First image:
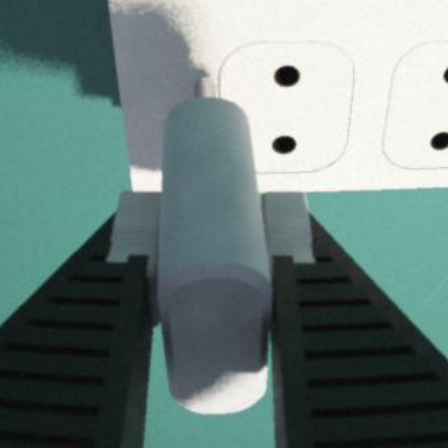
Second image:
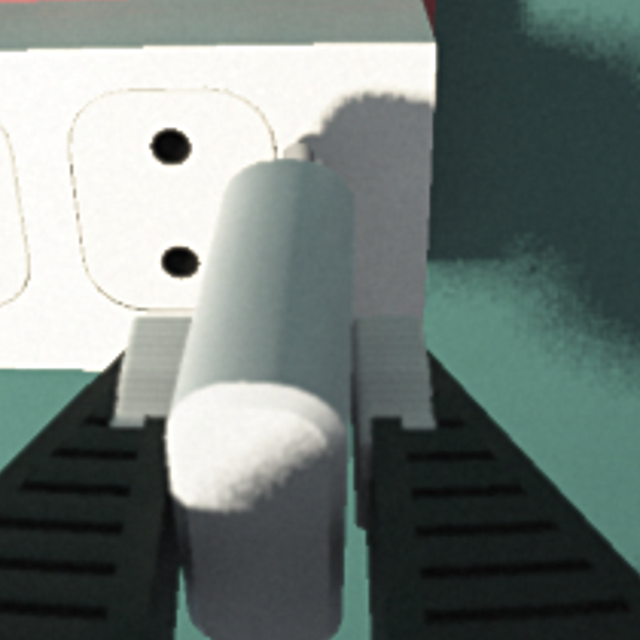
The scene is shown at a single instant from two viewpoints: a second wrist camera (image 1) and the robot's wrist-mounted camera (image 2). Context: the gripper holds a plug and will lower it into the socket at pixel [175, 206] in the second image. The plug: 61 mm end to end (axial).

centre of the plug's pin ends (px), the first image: (205, 121)
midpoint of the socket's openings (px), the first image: (285, 112)
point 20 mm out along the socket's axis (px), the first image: (292, 172)
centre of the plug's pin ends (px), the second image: (298, 214)
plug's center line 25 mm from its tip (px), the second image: (286, 322)
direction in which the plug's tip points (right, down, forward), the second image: [0.06, -0.47, 0.88]
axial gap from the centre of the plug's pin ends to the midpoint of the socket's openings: 3 mm
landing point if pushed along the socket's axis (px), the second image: (298, 204)
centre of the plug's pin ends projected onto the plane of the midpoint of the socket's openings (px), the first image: (206, 113)
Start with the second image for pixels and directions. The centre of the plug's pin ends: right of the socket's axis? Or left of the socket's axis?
right
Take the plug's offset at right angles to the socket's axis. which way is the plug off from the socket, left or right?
right
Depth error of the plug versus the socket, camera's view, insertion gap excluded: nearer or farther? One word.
nearer
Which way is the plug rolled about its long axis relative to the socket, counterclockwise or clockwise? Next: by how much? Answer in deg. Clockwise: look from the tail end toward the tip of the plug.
1° clockwise
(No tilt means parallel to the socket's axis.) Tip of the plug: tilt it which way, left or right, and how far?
3° to the left
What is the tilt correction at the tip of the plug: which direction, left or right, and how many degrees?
Left, 3°
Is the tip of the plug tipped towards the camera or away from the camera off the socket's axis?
towards
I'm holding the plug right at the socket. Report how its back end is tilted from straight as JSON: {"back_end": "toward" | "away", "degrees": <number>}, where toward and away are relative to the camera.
{"back_end": "away", "degrees": 2}
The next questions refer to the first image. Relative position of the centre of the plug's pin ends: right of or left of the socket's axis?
left
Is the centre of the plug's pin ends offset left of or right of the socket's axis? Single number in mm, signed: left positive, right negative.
+18
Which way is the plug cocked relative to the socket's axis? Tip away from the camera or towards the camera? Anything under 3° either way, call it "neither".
neither
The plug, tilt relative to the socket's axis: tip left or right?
left
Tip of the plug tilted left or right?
Left
